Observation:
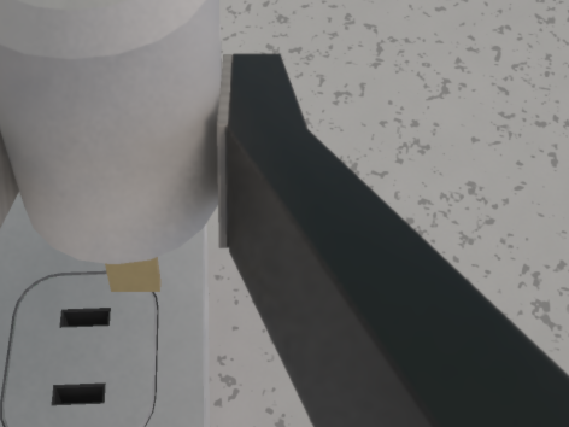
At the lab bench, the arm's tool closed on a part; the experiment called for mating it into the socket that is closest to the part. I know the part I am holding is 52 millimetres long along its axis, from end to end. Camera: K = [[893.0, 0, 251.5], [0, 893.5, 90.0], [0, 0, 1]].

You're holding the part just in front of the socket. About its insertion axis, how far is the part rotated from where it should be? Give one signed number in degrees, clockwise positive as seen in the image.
+2°
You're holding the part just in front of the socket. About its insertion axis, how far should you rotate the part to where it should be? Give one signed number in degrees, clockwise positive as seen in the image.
-2°
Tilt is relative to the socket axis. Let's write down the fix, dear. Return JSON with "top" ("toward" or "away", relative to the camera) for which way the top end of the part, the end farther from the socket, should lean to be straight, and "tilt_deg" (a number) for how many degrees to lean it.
{"top": "toward", "tilt_deg": 2}
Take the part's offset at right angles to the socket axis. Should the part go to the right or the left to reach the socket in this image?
The left
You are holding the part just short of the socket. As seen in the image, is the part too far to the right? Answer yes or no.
Yes
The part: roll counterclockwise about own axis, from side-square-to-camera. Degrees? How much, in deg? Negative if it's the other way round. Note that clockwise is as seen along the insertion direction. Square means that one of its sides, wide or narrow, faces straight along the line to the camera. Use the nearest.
-13
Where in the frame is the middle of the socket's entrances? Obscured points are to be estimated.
(82, 354)
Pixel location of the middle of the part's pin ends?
(140, 246)
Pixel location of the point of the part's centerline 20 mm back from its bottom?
(125, 151)
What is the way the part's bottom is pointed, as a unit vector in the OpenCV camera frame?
[0.00, 0.68, 0.73]
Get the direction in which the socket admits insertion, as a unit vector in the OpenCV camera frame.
[0.00, 0.65, 0.76]
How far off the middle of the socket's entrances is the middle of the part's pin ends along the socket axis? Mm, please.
30 mm
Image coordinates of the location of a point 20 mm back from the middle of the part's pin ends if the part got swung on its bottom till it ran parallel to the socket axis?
(124, 156)
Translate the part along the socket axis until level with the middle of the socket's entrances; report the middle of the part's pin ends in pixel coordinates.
(158, 343)
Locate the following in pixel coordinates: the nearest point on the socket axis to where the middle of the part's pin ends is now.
(50, 258)
